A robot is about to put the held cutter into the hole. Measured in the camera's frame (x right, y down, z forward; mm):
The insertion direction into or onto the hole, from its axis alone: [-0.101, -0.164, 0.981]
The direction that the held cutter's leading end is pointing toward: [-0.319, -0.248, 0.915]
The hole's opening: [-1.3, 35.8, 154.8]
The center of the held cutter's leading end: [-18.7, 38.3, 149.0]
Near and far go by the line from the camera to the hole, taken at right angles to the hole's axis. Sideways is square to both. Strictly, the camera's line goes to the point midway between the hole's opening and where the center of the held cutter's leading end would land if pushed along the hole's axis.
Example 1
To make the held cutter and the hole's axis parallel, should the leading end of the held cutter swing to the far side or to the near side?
Far side

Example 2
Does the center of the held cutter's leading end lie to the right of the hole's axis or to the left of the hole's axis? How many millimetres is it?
Left, 18.0 mm

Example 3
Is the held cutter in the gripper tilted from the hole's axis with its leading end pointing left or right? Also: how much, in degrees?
Left, 12 degrees

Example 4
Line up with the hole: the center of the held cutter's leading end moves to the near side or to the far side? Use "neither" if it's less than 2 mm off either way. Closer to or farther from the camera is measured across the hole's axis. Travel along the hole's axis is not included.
neither
